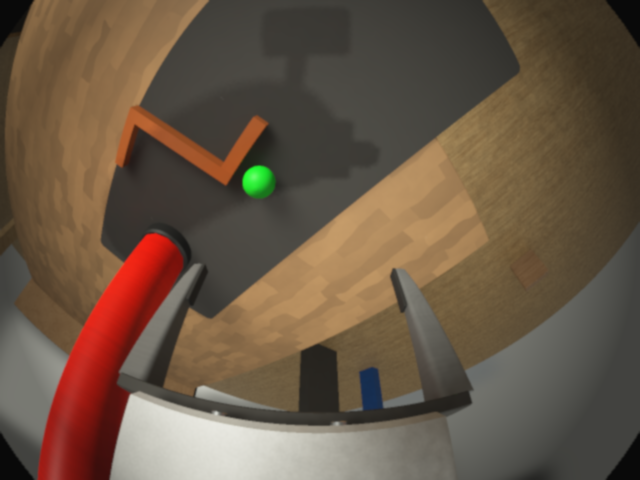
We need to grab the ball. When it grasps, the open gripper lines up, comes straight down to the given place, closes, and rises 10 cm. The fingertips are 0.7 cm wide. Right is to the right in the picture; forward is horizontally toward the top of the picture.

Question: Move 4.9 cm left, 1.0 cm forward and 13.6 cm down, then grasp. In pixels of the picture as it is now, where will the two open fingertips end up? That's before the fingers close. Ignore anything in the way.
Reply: (213, 172) and (309, 169)

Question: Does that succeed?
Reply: No.

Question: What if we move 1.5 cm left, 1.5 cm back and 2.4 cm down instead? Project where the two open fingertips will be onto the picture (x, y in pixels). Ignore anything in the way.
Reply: (207, 259) and (357, 263)

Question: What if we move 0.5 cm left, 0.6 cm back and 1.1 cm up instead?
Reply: (197, 287) and (384, 293)

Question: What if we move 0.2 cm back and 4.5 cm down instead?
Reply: (230, 227) and (375, 229)

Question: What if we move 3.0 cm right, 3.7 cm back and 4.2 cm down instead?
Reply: (274, 265) and (404, 266)

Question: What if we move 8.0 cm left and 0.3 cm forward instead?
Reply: (117, 259) and (247, 269)

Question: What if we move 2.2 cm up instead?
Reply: (193, 296) and (400, 303)

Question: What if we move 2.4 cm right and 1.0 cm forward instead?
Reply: (240, 254) and (433, 257)

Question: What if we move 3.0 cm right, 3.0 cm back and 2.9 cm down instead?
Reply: (271, 270) and (411, 271)
